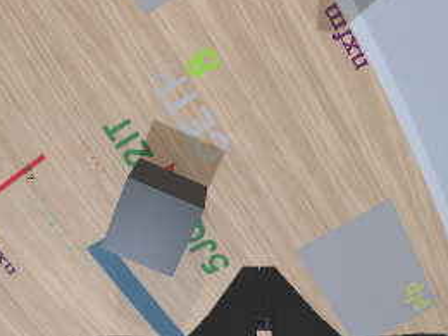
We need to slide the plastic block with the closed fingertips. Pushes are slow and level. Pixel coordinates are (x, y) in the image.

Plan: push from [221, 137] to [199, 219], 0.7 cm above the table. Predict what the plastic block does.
It slides, and turns clockwise by about 30° (seen from above).
